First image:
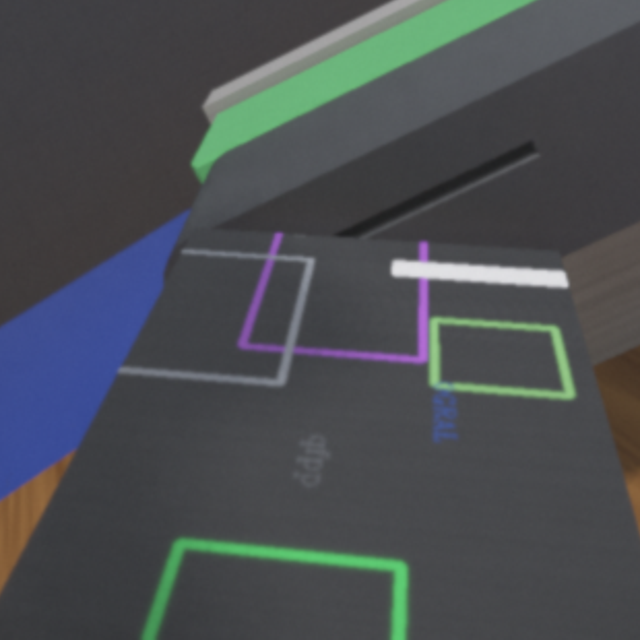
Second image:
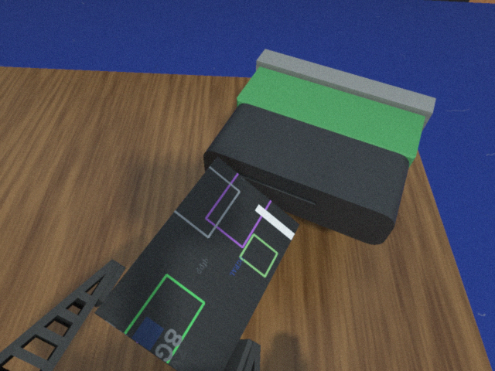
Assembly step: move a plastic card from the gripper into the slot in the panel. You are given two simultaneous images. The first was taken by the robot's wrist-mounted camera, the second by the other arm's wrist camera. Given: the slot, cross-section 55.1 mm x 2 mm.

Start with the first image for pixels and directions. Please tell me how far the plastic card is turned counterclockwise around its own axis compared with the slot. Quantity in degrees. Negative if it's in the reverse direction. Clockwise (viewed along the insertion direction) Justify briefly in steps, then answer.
Across its leading end, its midline runs from [204, 230] to [549, 252]
Matched to the slot, that would run from [223, 307] to [530, 171]
So it's rolled about 28° clockwise
Answer: -28
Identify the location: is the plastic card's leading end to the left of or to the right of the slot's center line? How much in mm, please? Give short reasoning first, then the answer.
Leading end at [372, 241], slot at [372, 225]
Gap along the axis ≈ 5.4 mm
Pushed straight in, it lands at [372, 226]
Its miss has a component of 0.1 px right
Scale that way ≈ 6.5 px/mm
Offset = 0.1 / 6.5 = 0.0 mm
Answer: 0.0 mm
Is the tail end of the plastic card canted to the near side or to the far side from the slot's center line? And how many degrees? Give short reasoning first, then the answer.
If it were straight, the plastic card would be seen about 24° from end-on
It's seen about 26° from end-on
Its tail end leans 26 - 24 = 2° to the far side, so its leading end points to the near side
Answer: 2° to the far side
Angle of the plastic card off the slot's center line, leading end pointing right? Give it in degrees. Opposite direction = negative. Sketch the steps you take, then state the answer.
Leading end at [372, 241]
50 mm back along its center line: [343, 481]
If it were straight, that would be at [373, 468]
The difference has a component of 30.2 px left
At about 10.37 px/mm, that's 30.2 / 10.37 = 2.9 mm
Its tail end leans asin(2.9 / 50) = 3° that way, so its leading end points right
Answer: 3
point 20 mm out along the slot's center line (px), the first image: [372, 288]
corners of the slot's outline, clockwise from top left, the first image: [215, 293], [529, 143], [535, 155], [220, 304]
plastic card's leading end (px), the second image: [259, 191]
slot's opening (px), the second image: [263, 183]
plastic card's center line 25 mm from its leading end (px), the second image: [234, 229]
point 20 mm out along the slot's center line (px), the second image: [247, 213]
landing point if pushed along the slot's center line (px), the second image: [263, 183]
